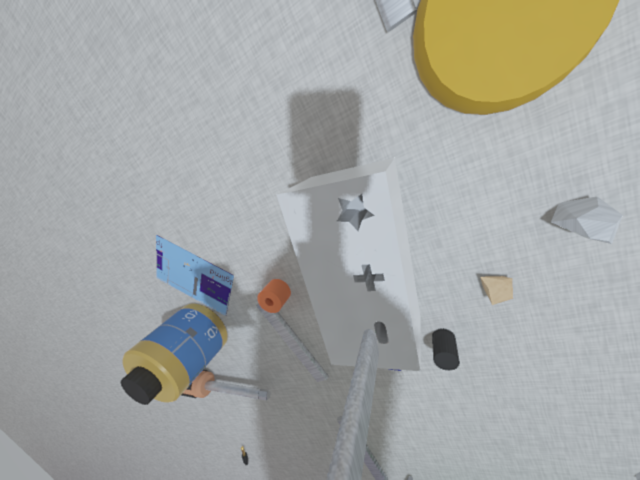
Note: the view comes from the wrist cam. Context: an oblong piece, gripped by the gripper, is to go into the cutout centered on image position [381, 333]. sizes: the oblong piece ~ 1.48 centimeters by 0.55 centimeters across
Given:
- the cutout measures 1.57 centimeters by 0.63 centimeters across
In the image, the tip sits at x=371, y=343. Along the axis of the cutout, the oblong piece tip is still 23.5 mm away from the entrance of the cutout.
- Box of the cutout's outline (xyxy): [373, 322, 388, 344]
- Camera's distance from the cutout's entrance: 15.5 cm
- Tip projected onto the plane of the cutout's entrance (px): x=378, y=310
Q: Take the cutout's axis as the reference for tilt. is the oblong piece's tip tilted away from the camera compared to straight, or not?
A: yes
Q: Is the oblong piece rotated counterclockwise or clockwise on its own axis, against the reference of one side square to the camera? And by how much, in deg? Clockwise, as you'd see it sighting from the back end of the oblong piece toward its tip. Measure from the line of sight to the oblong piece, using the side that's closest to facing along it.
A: Counterclockwise, 19 deg
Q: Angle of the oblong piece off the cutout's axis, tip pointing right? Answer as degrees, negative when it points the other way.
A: -1
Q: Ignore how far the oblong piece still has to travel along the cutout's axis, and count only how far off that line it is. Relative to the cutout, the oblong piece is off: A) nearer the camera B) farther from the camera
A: A
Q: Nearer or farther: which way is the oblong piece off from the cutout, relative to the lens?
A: Nearer
